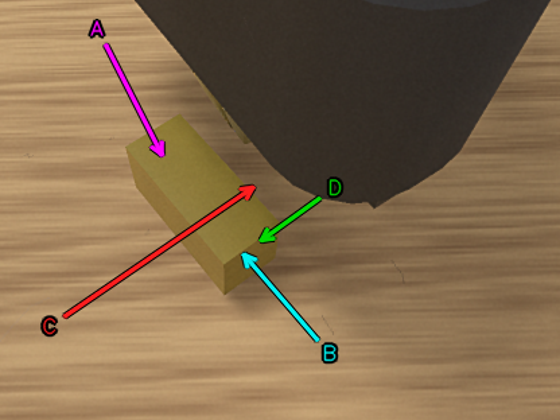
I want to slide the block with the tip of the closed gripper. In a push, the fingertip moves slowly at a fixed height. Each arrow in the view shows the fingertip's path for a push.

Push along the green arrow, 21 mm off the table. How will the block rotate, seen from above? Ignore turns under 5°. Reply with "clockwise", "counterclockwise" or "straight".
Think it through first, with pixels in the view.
The push goes from (319, 198) to (261, 240).
In the view, it goes mostly left.
The center of mass is at (201, 203). Projected to the push's height, it's at (200, 190).
The push's line passes below the center of mass.
Pushing left, below the center of mass, turns it clockwise.
Answer: clockwise
